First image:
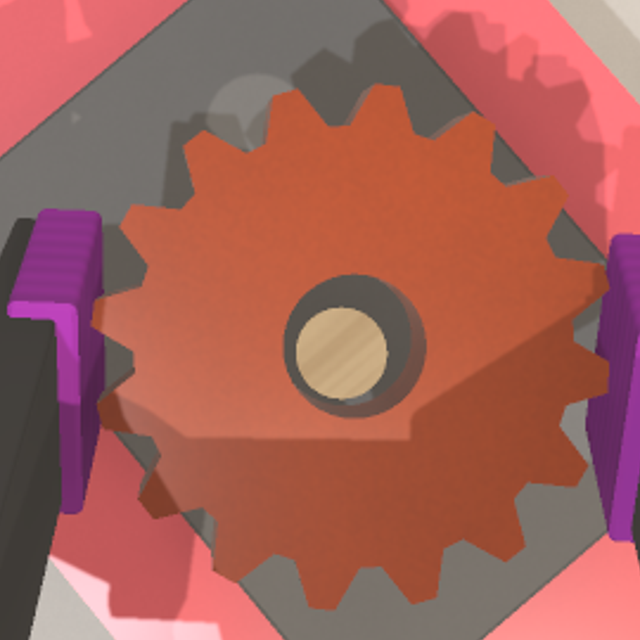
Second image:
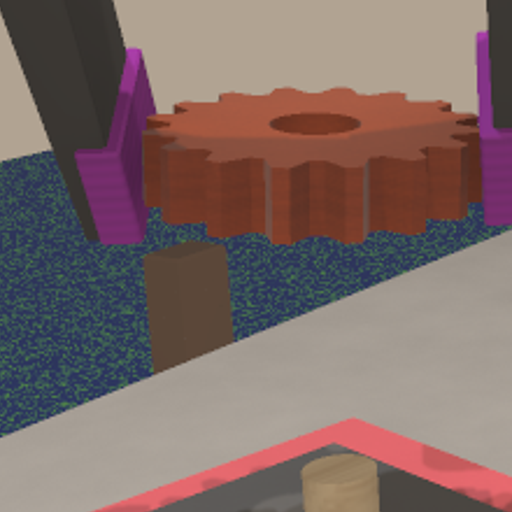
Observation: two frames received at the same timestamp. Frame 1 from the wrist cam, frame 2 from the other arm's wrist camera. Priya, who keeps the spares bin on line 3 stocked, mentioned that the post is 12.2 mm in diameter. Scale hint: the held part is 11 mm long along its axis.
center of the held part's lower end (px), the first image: x=344, y=337
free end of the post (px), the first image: x=341, y=353
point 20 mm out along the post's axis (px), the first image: x=345, y=356
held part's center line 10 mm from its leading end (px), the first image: x=353, y=345
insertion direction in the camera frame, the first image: [0.03, 0.08, 1.00]
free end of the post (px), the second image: x=339, y=468
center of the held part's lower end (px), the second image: x=315, y=192
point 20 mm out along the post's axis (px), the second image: x=330, y=350
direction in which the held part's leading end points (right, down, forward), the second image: [-0.03, 0.97, 0.24]
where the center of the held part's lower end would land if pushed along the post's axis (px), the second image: x=334, y=463
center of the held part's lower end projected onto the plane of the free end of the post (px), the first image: x=335, y=333
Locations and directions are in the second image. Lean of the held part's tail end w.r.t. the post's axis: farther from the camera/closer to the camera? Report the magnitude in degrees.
closer, 4.0 degrees
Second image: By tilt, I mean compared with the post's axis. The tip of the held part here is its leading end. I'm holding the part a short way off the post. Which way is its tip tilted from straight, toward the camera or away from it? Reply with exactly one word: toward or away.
away
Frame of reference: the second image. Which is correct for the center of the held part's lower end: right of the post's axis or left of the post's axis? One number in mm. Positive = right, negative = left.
-0.6
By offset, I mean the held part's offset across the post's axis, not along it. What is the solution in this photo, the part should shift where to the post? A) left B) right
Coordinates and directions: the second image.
B
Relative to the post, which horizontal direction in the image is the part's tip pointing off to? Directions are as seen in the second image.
Left
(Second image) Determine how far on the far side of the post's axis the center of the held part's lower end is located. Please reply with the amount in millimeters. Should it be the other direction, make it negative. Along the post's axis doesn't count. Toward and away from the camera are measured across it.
2.6
